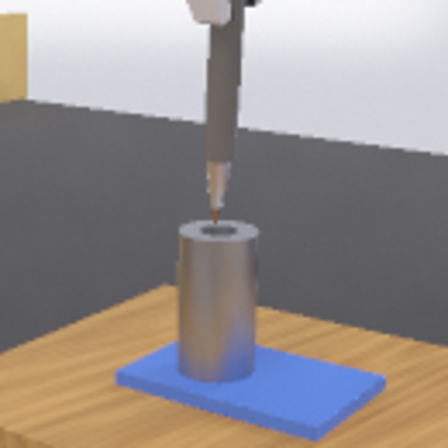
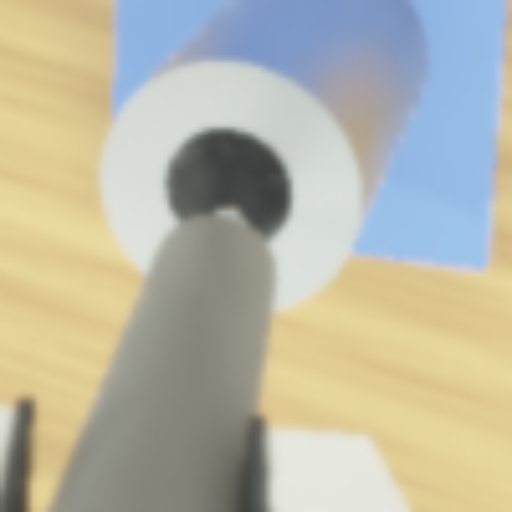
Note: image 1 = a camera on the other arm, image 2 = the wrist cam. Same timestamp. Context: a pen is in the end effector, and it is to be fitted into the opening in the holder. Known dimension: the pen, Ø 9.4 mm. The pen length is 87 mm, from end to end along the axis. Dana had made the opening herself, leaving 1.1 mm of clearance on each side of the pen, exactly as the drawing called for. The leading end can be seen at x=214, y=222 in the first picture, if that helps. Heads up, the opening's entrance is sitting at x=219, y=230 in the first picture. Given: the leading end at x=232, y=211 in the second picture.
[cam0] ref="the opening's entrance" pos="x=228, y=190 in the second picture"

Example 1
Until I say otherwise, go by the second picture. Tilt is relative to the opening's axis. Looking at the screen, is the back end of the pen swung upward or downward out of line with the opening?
upward

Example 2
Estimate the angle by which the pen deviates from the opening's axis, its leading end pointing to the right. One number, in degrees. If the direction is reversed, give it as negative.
-10

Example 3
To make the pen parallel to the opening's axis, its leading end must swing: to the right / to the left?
Right

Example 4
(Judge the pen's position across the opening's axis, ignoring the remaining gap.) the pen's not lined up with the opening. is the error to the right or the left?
to the right

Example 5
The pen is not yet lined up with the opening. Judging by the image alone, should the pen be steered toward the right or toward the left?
Toward the left

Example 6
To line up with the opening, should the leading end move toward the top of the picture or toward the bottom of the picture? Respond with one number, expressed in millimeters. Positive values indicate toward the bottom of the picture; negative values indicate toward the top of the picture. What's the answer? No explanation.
-0.9
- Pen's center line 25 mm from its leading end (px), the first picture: x=219, y=144
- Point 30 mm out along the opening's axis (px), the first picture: x=221, y=129
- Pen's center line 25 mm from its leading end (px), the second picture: x=210, y=289
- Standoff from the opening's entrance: 2.4 mm
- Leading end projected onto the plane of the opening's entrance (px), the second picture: x=238, y=201
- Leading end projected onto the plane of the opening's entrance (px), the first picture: x=214, y=230
